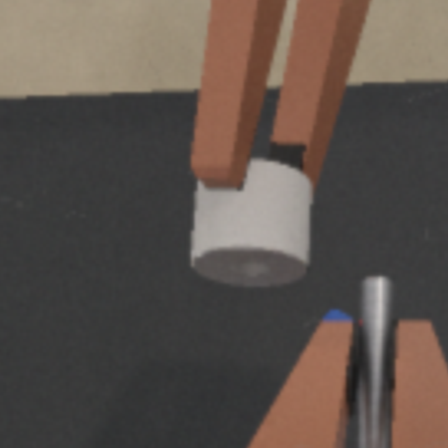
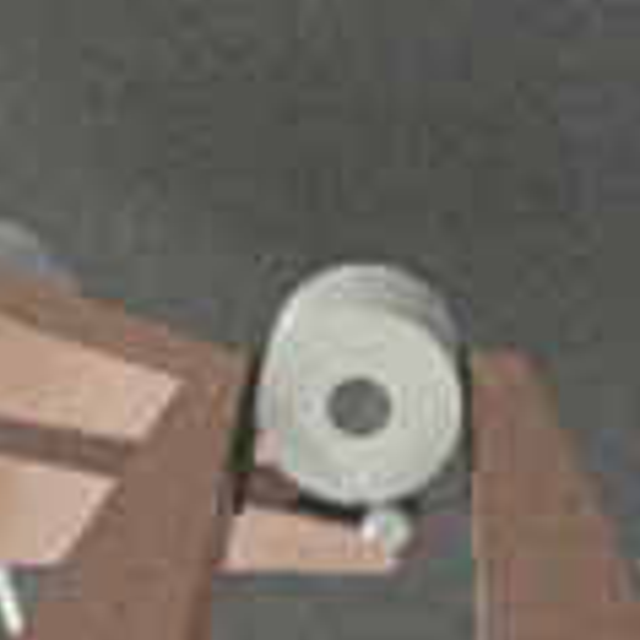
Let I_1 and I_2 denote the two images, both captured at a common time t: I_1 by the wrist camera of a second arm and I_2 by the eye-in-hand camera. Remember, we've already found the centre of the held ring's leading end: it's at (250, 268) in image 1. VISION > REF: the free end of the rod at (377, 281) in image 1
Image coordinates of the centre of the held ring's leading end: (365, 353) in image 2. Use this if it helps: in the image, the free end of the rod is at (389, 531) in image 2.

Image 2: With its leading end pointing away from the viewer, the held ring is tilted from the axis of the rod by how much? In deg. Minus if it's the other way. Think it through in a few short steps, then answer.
If it were straight, the held ring would be seen about 20° from end-on
It's seen about 19° from end-on
Its back end leans 20 - 19 = 1° toward the viewer, so its leading end points away from the viewer
So: 1
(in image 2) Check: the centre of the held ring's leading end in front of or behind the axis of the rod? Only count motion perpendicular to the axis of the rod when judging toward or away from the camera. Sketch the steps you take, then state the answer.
Image 2: leading end at (365, 353), rod at (389, 531)
Image 1: leading end at (250, 268), rod at (377, 281)
Let g be the gap along the axis, d the offset away from image 2's camera, and s the offset to the right in image 2
s ≈ -4.9 mm
In image 2 it looks -21.1 mm out along the axis: 0.44 g + 0.9 d + 0.02 s = -21.1
In image 1 it looks 2.2 mm out along the axis: 0.95 g + 0.12 d - 0.3 s = 2.2
Solving: g = 4.0 mm, d = -25.3 mm
So: in front
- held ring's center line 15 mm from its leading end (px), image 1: (254, 199)
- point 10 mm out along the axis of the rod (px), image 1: (378, 233)
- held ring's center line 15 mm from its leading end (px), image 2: (360, 397)
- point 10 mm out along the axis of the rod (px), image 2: (387, 567)
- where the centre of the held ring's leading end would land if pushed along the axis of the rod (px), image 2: (367, 342)
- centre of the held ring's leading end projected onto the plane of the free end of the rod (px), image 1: (248, 287)
